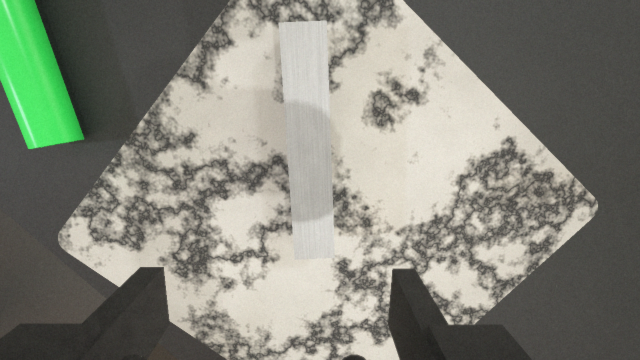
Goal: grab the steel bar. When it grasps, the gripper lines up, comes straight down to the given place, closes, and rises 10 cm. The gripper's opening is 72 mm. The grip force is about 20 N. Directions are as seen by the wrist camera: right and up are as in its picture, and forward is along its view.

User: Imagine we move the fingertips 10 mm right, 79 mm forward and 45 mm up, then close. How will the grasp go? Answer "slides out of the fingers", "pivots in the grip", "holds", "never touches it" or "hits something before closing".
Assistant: holds
